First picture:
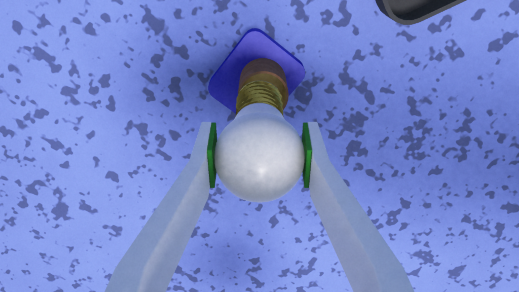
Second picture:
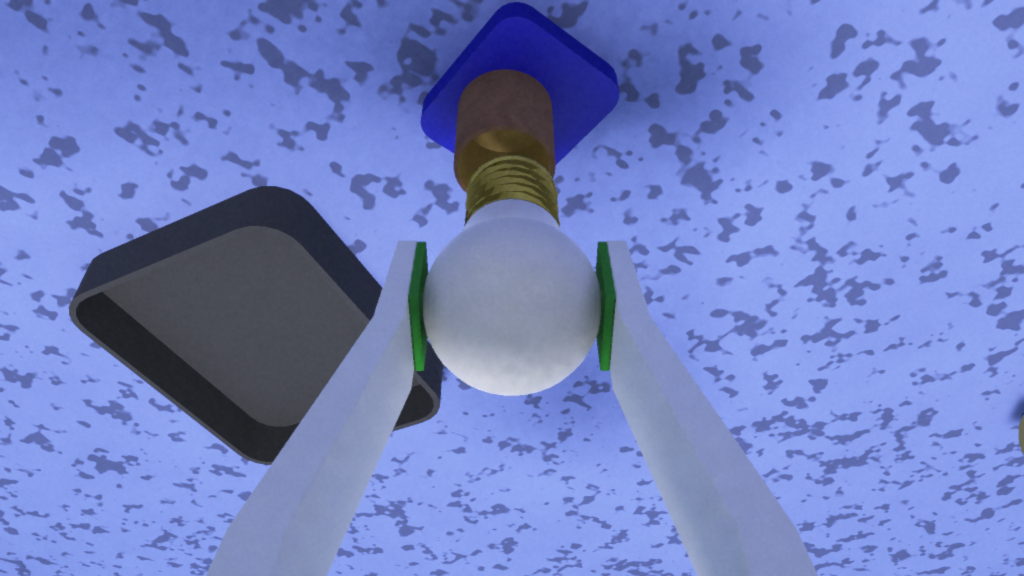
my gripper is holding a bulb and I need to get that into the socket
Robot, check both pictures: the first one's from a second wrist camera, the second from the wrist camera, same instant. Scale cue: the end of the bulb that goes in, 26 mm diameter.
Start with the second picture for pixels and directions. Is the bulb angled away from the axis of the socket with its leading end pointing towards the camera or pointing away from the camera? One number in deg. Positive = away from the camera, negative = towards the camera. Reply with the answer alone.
10

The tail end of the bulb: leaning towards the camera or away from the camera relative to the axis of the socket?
towards

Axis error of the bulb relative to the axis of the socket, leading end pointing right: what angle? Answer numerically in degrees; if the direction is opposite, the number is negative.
0

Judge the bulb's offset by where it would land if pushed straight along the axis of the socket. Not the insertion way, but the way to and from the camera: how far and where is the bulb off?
1.2 mm too far from the camera

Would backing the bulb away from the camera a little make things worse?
Yes

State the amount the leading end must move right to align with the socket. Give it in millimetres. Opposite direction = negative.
-2.2

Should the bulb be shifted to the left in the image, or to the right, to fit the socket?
It should be shifted to the left.

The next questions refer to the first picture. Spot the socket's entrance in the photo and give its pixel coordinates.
[263, 95]

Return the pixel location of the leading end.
[259, 99]

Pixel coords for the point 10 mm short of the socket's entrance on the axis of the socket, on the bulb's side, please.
[263, 101]

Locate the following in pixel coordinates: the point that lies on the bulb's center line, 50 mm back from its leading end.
[259, 153]

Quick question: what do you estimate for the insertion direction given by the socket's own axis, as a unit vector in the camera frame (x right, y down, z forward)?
[0.00, -0.44, 0.90]

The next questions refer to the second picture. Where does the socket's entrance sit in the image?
[504, 168]

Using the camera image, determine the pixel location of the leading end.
[512, 193]

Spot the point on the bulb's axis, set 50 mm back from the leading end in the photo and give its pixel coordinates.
[512, 297]

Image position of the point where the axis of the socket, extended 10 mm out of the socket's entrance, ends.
[504, 189]

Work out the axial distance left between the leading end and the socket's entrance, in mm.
10.1 mm

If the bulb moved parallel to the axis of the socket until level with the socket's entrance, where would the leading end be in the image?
[512, 171]

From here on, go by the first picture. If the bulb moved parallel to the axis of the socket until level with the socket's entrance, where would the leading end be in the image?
[259, 94]

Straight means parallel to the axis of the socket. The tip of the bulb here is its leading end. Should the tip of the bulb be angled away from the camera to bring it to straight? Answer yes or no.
yes
